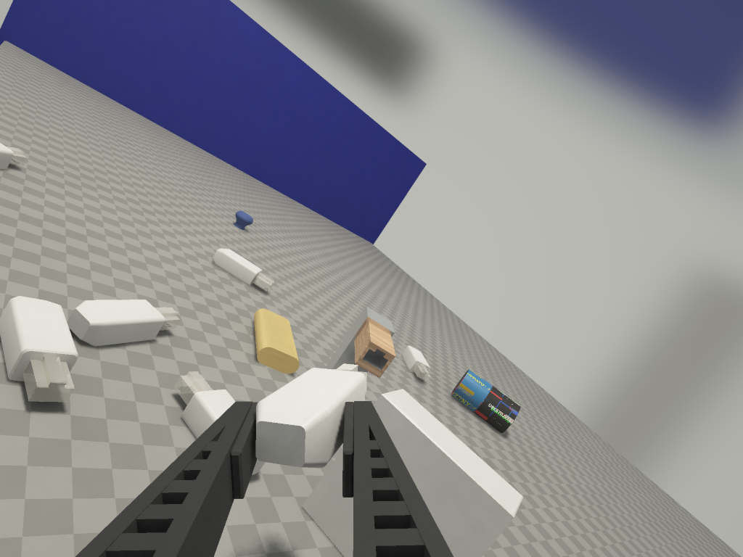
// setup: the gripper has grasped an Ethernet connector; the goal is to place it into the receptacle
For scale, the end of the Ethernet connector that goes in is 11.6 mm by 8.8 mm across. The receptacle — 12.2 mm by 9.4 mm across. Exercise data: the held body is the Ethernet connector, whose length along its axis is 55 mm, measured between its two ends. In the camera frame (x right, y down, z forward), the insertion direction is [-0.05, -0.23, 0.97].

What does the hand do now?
Swing the Ethernet connector's back end 16° right and 11° away from the camera, pivoting on its leading end. Roll it 32° clockwise, as seen from its back end. Move the Ethernet connector 10.8 mm right and 28.7 mm away from the camera. Then push it straight in.
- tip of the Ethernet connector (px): [350, 380]
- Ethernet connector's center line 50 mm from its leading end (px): [288, 435]
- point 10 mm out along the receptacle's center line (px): [376, 367]
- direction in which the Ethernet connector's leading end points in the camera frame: [0.23, -0.05, 0.97]
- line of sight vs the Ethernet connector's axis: 22°
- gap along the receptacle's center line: 83.8 mm
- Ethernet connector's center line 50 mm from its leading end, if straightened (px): [349, 473]
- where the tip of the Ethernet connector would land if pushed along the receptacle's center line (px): [351, 309]
